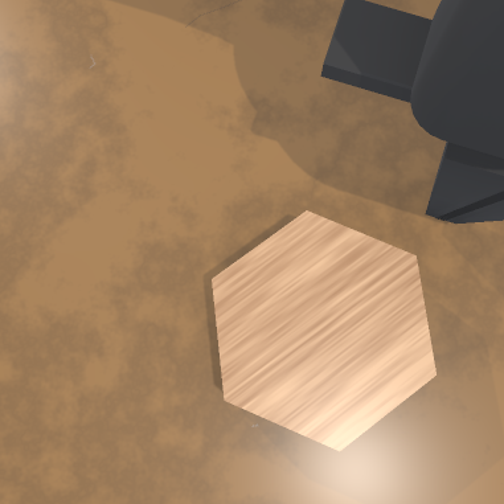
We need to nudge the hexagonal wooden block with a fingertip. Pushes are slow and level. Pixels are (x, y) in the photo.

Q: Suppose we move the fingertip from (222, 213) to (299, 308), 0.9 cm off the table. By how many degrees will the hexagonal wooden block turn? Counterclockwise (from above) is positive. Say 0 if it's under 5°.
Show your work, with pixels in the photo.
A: In the photo, it goes mostly down.
The center of mass is at (318, 329).
The push's line passes through the center of mass.
Pushing down, through the center of mass, slides it with almost no turn.
Answer: 0
